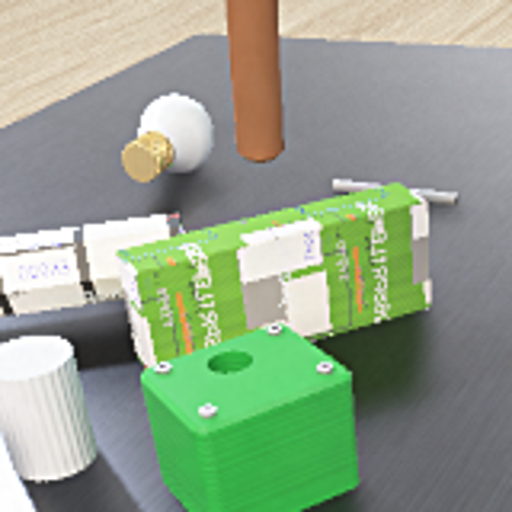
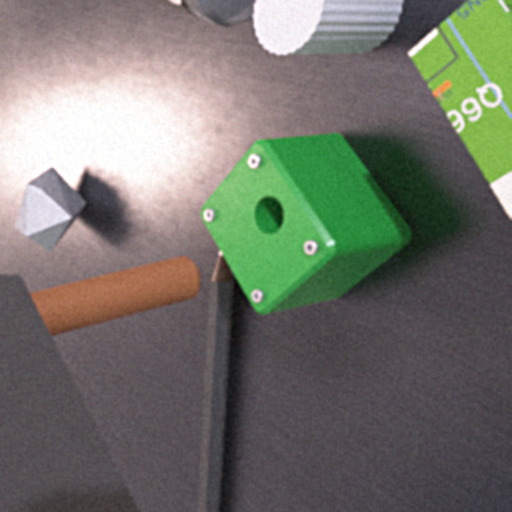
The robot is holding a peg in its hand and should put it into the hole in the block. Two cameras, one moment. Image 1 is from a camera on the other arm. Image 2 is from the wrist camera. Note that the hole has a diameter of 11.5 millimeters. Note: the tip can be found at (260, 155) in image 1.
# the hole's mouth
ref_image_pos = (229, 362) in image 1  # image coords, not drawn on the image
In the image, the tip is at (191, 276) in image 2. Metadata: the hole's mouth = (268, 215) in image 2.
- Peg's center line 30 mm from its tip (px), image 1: (252, 20)
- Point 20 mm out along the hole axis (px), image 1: (217, 287)
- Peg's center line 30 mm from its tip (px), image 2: (84, 303)
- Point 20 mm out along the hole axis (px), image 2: (217, 222)
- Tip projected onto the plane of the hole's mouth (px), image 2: (318, 252)
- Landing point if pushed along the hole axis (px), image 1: (282, 329)
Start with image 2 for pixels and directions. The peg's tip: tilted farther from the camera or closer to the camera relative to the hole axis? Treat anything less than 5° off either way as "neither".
Closer
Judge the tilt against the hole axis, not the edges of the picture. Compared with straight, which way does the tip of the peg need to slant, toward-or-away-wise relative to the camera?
Away from the camera
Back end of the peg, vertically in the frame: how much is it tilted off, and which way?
3.7°, down
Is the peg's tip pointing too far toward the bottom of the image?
No
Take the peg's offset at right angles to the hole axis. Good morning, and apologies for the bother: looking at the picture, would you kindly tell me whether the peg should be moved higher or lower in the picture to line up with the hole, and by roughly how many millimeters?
Higher, by 13.0 mm
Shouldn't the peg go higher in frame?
Yes
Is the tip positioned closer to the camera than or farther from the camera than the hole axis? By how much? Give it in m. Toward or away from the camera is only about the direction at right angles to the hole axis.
Closer, 0.0156 m
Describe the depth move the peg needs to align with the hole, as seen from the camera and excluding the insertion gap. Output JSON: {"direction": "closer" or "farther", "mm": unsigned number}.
{"direction": "farther", "mm": 15.6}
